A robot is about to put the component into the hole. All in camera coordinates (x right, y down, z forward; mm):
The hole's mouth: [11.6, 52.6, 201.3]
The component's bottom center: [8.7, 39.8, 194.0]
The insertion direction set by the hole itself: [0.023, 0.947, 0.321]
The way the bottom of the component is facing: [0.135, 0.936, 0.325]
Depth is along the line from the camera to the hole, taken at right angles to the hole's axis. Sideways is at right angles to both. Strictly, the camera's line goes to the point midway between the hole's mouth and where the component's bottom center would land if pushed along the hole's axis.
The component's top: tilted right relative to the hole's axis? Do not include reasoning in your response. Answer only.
No
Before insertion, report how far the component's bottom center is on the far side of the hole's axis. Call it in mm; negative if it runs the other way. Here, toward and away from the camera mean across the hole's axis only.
-3
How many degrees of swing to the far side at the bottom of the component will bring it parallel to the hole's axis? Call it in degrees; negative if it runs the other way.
-1
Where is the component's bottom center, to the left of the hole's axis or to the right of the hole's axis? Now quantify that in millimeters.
2 mm left
